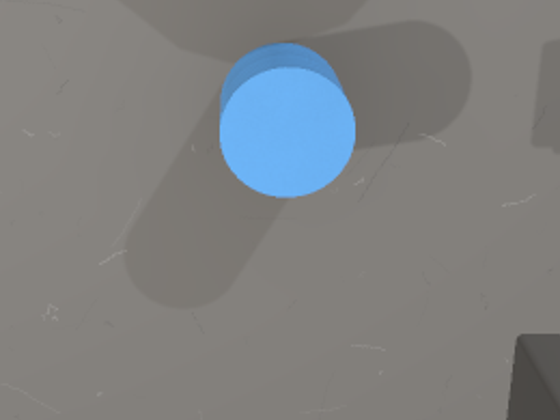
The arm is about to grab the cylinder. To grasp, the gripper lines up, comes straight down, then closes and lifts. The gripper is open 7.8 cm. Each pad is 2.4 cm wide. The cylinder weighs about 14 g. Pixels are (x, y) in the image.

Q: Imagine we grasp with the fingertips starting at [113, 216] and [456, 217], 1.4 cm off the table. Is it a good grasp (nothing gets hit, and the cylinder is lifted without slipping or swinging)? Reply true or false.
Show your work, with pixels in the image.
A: Way in: clear.
The fingers overlap it by 1.0 cm from their tips.
They meet a corner or a slope.
That's too steep for friction to hold.
Answer: false
